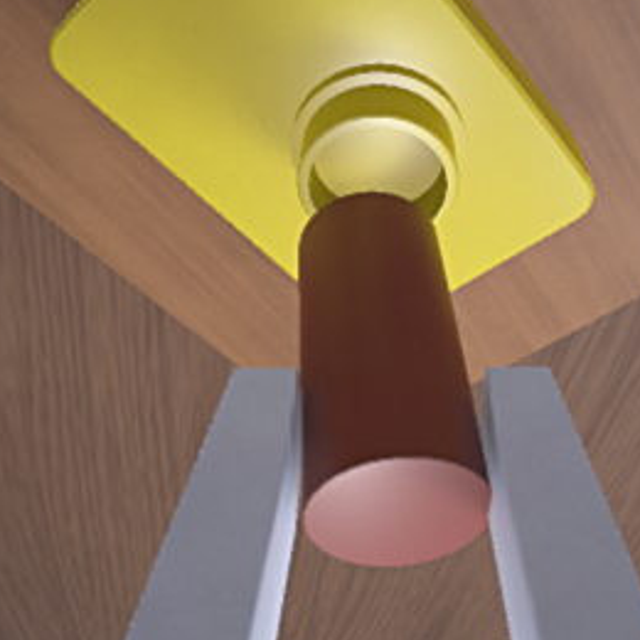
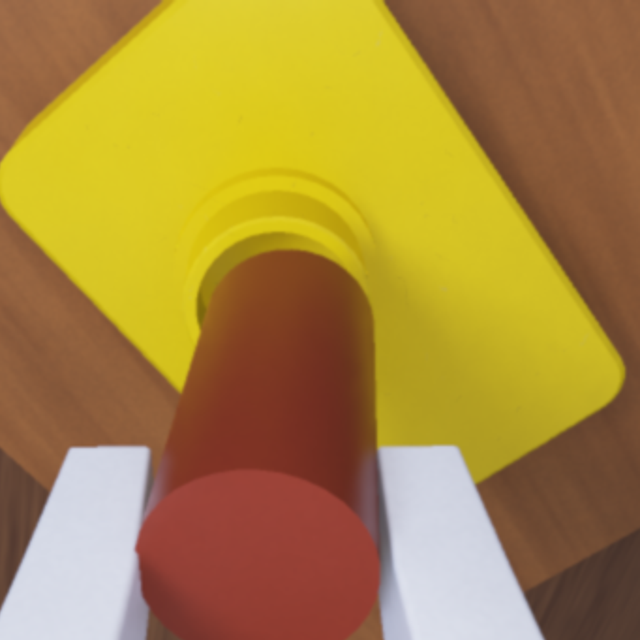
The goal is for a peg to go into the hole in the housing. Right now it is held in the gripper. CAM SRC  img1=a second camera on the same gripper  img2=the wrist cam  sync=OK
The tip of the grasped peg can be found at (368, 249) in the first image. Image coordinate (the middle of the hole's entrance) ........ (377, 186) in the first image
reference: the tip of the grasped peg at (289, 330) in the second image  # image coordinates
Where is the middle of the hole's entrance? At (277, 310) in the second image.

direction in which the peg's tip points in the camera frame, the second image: [0.08, -0.55, 0.83]
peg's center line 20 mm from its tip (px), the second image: (278, 410)
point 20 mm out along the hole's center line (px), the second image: (279, 380)
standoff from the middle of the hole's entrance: 12.6 mm
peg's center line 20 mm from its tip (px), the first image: (379, 342)

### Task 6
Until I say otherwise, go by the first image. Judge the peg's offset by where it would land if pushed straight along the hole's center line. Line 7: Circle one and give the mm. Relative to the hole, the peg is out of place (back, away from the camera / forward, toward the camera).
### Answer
Back, away from the camera, 3.1 mm

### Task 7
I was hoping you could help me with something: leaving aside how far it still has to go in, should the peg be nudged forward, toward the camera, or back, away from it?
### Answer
forward

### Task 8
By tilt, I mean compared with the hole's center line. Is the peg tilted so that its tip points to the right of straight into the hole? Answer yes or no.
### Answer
no

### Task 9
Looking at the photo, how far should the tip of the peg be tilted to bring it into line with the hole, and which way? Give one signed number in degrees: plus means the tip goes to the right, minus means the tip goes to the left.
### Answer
5°
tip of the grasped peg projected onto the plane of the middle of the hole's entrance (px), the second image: (286, 289)

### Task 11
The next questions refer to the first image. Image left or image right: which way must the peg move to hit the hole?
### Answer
Image right

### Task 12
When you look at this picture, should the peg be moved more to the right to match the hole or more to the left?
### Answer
right
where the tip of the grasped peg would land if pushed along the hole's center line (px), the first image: (369, 202)
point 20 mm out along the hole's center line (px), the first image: (376, 264)

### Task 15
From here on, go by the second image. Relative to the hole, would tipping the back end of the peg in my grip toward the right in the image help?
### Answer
Yes

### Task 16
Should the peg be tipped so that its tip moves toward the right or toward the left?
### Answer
Its tip should move toward the left.
